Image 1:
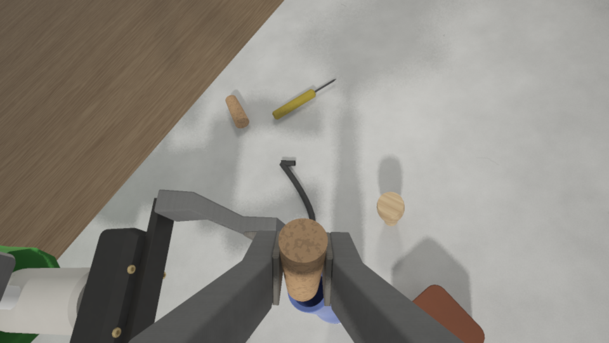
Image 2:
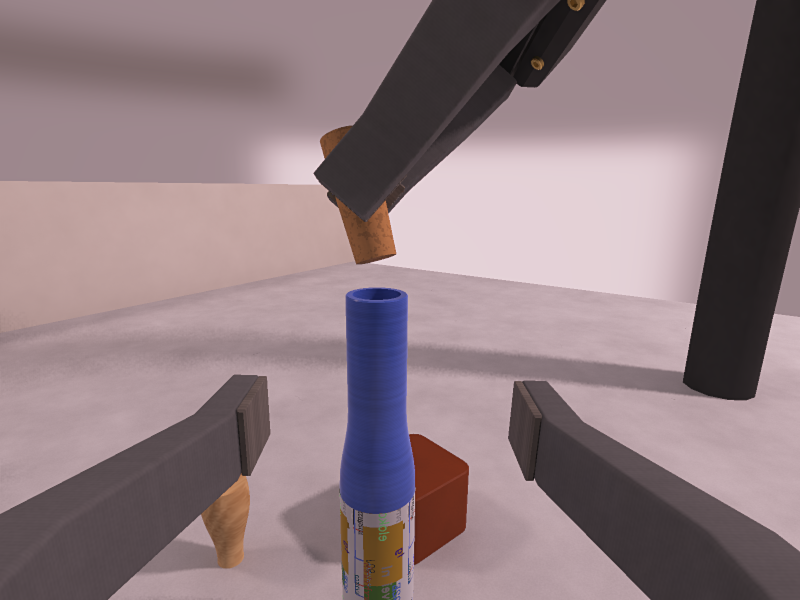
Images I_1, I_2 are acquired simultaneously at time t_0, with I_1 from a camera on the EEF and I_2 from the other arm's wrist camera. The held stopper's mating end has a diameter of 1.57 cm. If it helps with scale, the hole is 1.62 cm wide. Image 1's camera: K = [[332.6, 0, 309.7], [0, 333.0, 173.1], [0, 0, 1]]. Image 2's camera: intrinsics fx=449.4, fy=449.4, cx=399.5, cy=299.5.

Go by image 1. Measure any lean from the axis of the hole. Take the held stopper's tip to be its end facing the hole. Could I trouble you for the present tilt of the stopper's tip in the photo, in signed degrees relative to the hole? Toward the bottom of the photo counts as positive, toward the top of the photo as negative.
+14°

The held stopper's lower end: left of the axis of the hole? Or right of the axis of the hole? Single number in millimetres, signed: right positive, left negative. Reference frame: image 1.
-0.1

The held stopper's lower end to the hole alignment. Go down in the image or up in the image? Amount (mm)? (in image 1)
Down, 0.1 mm

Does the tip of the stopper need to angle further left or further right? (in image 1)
Further right

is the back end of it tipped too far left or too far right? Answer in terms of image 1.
right

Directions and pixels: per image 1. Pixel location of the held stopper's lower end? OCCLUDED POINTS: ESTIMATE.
(302, 285)

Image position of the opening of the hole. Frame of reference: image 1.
(308, 288)

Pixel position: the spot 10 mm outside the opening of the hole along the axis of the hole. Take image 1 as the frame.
(303, 285)

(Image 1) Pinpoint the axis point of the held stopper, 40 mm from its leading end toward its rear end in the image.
(303, 241)

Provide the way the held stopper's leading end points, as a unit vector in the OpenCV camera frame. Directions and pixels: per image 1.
[-0.02, 0.63, 0.77]

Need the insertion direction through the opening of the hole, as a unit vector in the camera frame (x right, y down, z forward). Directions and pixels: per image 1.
[0.22, 0.41, 0.88]

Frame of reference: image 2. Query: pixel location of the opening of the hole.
(376, 294)

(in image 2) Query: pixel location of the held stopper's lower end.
(376, 259)

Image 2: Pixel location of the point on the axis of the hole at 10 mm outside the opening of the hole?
(376, 264)

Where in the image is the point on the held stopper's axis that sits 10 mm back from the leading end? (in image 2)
(368, 229)

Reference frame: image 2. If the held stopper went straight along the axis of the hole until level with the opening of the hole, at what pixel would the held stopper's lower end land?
(376, 294)

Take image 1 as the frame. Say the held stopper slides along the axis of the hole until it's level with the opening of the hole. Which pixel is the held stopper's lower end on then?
(308, 288)
